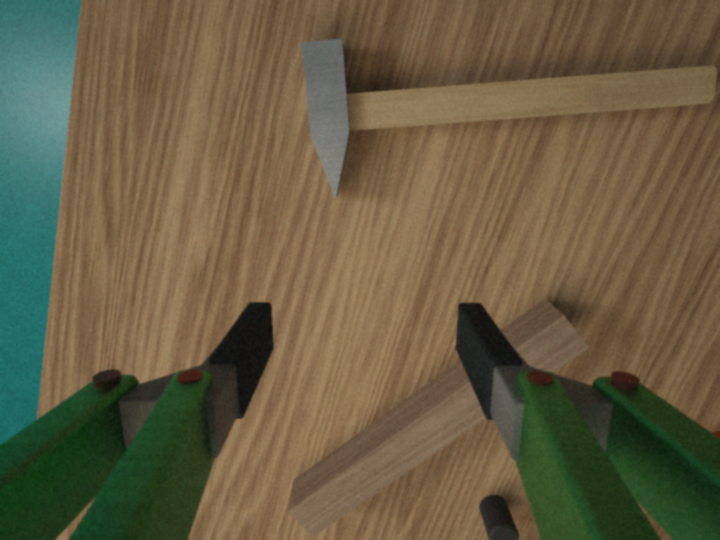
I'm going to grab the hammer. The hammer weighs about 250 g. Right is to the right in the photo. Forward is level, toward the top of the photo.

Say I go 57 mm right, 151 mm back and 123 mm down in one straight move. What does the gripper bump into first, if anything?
Nothing
